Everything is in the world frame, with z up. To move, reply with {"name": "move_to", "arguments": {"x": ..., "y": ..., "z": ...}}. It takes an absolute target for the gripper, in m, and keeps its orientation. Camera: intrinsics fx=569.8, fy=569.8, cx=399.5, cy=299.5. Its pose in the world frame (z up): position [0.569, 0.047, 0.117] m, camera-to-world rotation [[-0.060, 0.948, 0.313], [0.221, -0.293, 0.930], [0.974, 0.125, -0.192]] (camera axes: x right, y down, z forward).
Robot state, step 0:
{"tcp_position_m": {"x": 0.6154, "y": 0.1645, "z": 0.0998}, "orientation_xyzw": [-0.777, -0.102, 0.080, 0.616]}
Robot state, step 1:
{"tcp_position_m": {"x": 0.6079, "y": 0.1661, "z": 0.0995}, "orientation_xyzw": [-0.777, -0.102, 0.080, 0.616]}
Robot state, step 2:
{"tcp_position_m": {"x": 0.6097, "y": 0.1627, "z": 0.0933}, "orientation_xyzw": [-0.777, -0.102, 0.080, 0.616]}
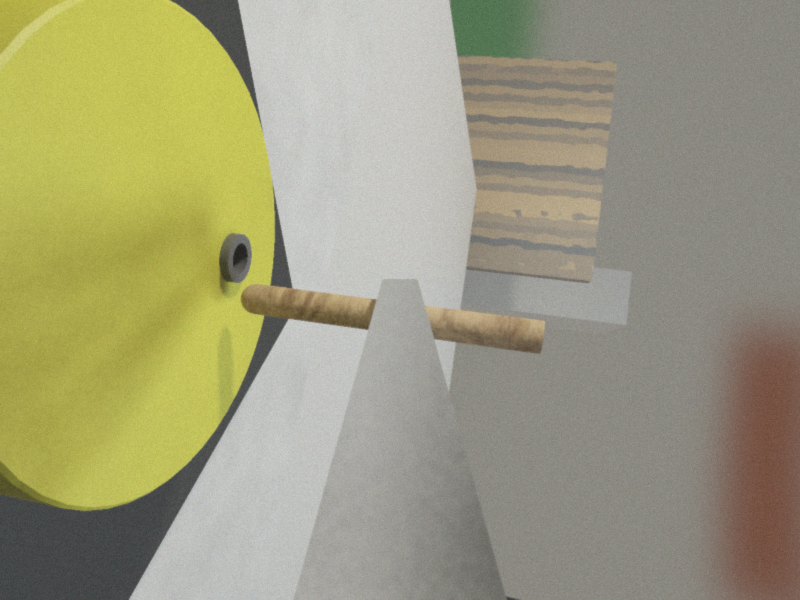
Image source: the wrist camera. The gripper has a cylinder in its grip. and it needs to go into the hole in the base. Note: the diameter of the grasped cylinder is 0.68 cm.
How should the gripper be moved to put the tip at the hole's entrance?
{"name": "move_to", "arguments": {"x": 0.6020, "y": 0.1669, "z": 0.0908}}
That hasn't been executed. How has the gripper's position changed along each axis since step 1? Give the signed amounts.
{"x": 0.0018, "y": -0.0034, "z": -0.0062}
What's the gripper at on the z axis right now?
0.0933 m
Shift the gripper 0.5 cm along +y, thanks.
{"name": "move_to", "arguments": {"x": 0.6097, "y": 0.1677, "z": 0.0933}}
